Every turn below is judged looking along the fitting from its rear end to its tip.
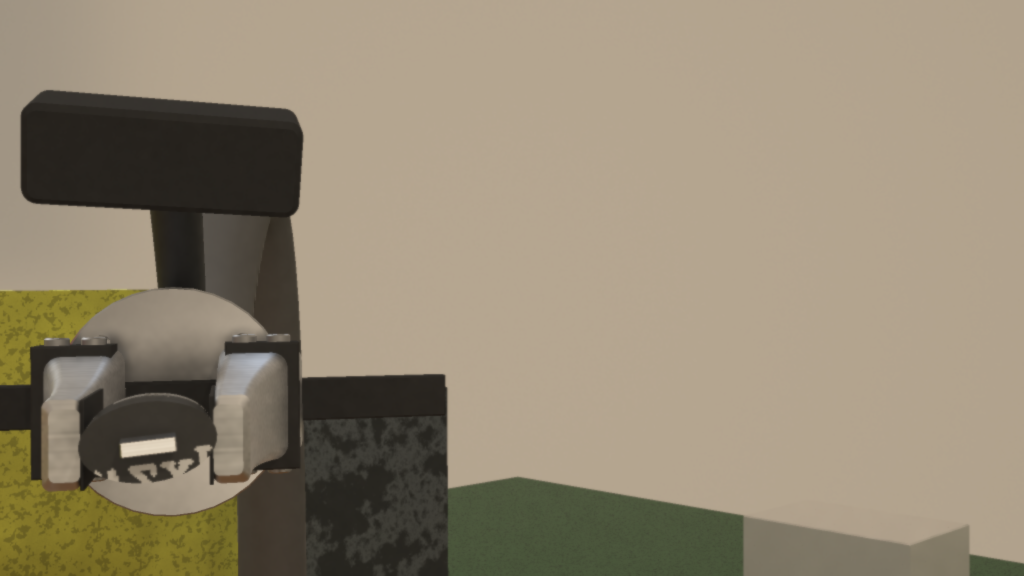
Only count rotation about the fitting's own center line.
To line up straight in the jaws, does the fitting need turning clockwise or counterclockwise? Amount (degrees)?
Counterclockwise, 5°
